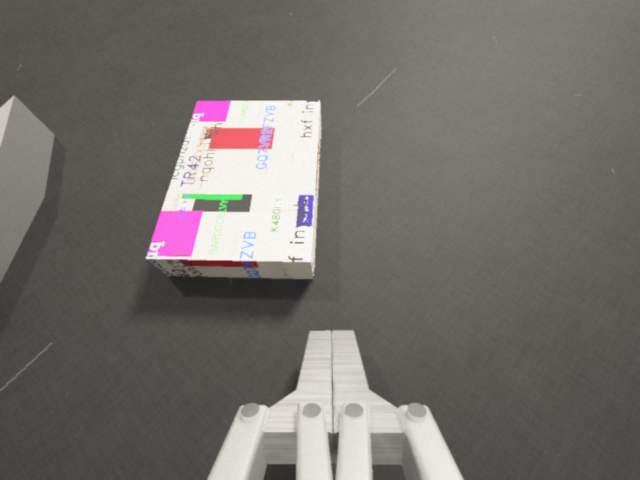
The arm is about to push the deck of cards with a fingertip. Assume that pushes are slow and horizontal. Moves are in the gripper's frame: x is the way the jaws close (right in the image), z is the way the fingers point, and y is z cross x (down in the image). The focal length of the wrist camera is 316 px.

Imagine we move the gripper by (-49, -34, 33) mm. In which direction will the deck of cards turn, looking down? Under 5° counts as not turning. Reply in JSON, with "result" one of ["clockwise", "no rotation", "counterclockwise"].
{"result": "clockwise"}

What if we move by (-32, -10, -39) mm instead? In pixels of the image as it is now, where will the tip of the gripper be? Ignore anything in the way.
(202, 400)

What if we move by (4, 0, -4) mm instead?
(344, 349)

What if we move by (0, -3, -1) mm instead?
(331, 336)

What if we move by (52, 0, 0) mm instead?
(472, 341)
